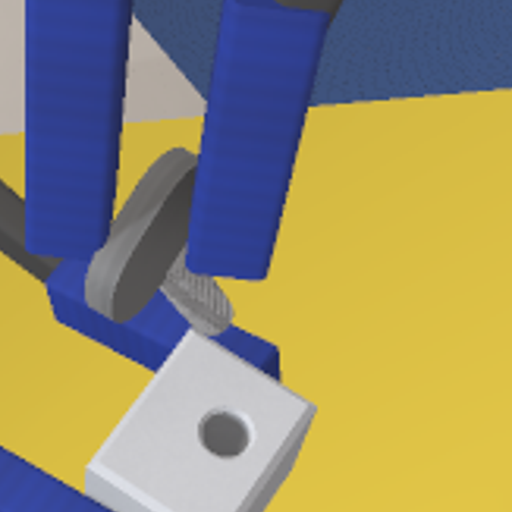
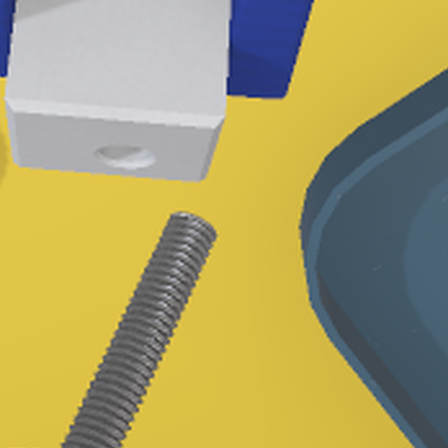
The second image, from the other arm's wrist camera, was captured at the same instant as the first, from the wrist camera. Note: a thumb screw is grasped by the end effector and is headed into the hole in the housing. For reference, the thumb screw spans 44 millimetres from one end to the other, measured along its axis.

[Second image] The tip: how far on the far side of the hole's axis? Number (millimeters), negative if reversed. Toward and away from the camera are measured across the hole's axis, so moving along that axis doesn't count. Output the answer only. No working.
-8.7

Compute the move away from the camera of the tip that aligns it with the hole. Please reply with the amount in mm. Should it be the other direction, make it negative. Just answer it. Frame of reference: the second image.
8.7
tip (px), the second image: (194, 225)
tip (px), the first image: (211, 314)
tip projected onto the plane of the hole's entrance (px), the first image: (203, 351)
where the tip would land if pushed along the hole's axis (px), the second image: (198, 135)
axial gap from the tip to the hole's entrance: 11.0 mm
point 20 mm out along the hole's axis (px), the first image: (244, 369)
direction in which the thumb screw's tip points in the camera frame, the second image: [0.42, -0.79, 0.44]

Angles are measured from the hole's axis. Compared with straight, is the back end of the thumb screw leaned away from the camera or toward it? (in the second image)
Toward the camera

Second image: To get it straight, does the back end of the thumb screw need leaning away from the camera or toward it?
Away from the camera

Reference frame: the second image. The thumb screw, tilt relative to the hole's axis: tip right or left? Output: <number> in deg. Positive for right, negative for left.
20.1
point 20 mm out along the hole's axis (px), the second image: (112, 315)
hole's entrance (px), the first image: (226, 432)
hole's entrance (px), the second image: (124, 157)
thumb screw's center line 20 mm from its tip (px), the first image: (181, 275)
